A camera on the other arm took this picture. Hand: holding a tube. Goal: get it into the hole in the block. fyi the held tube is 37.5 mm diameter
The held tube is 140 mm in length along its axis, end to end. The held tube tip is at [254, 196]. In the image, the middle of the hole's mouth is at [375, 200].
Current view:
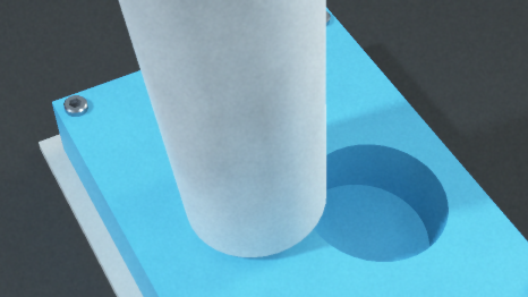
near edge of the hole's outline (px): [363, 259]
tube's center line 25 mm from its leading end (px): [244, 133]
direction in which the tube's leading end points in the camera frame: [0.16, 0.43, 0.89]
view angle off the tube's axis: 36°
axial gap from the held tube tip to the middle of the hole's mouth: 3.2 mm
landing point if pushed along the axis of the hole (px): [254, 204]
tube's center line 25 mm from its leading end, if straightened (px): [262, 130]
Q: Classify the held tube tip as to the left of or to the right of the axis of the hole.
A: left
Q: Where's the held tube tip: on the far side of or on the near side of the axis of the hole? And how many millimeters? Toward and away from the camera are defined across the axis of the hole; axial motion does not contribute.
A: 9.6 mm to the near side
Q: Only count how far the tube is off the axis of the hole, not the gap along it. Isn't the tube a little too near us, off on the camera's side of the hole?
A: Yes
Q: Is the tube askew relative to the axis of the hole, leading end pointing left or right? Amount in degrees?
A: 9° right
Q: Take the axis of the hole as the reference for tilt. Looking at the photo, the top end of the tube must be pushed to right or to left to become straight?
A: right
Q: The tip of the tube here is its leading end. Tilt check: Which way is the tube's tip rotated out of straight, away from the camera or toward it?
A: The tip is rotated 4° away from the camera.
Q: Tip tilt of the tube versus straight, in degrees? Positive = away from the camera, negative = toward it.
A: +4°
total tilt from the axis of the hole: 10°
